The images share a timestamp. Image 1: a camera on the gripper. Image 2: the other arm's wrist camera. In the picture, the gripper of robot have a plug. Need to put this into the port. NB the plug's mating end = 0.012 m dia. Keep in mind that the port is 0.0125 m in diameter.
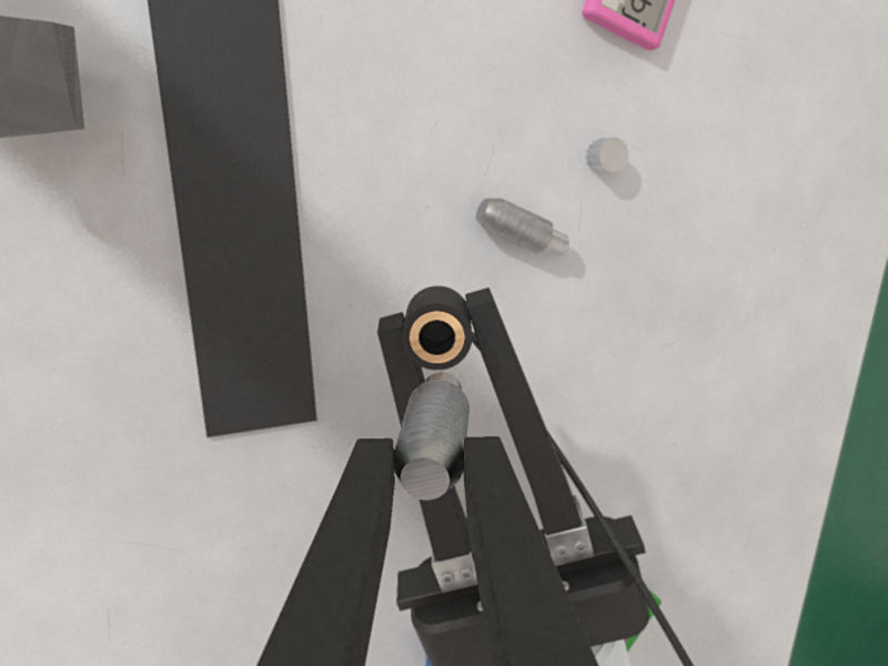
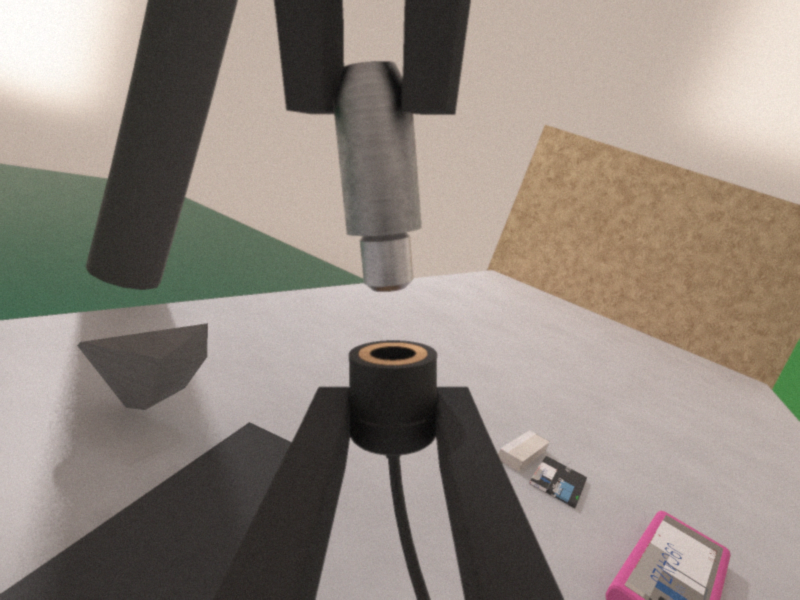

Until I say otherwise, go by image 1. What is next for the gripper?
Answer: Tilt the plug's tail end 4° right, pivoting on its leading end. Shift the plug 2 mm left and 9 mm closer to the camera. Then guide it straight in.
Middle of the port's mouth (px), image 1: (437, 337)
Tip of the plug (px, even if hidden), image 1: (442, 387)
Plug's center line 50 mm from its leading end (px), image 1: (425, 477)
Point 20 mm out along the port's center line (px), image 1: (436, 359)
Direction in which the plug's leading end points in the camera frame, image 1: [0.08, -0.35, 0.93]
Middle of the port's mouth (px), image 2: (392, 353)
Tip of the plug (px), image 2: (389, 288)
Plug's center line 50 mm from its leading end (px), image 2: (369, 68)
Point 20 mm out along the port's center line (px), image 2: (392, 279)
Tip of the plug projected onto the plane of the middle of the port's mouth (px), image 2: (389, 365)
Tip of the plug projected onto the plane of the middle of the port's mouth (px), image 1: (443, 363)

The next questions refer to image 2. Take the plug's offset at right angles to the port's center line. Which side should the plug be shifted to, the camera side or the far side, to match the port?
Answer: The far side, 10 mm.

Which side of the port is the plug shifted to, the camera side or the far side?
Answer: The camera side, 10 mm.
